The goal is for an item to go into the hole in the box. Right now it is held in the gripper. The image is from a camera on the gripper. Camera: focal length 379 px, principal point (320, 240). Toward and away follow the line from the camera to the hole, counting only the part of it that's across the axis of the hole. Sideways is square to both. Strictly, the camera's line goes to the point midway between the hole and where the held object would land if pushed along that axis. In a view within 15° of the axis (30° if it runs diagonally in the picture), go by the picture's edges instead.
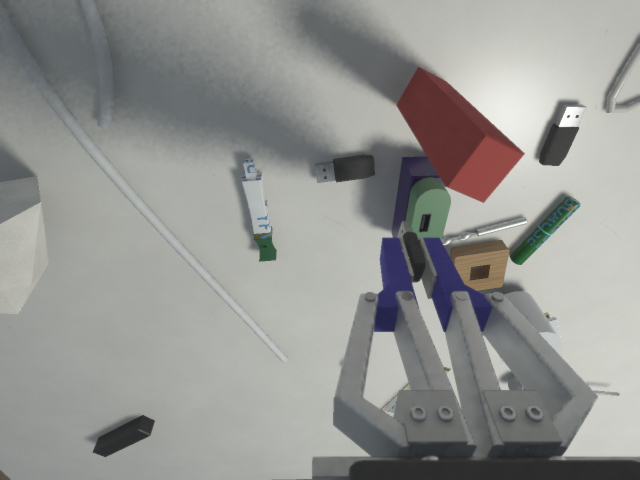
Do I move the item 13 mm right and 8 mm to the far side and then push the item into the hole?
No. Swing the item's tail end 3.0° to the far side, pivoting on its tip. Roll it 8.3° counterclockwise, as seen from its tail end. Then make that move, and slide it straight in.
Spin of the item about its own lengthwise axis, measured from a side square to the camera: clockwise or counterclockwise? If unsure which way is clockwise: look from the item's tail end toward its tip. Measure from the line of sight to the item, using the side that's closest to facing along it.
Clockwise
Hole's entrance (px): (425, 223)
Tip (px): (403, 230)
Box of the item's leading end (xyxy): [396, 220, 410, 239]
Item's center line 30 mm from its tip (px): (413, 263)
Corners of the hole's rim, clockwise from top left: (422, 214), (431, 214), (427, 231), (419, 231)
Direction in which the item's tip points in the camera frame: [0.00, -0.58, 0.81]
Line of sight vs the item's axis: 36.0°
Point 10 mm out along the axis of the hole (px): (429, 233)
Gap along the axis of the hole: 9 mm
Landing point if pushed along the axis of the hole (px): (399, 220)
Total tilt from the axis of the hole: 3.3°
